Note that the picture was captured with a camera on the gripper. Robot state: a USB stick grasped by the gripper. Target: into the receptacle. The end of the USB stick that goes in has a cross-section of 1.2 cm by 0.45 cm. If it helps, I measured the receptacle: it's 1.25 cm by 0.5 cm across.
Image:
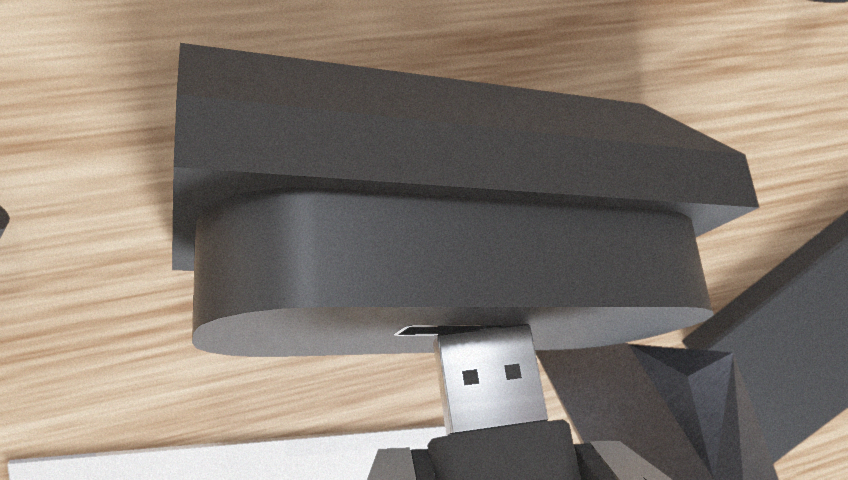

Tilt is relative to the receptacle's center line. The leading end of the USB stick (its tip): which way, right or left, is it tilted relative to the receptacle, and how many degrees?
Left, 3°

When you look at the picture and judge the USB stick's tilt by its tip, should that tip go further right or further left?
The tip should go further right.

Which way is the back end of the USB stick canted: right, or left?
It's canted right.

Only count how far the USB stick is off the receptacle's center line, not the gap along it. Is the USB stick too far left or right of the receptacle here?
right

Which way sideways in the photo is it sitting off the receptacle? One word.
right

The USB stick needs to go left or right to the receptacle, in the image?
Left
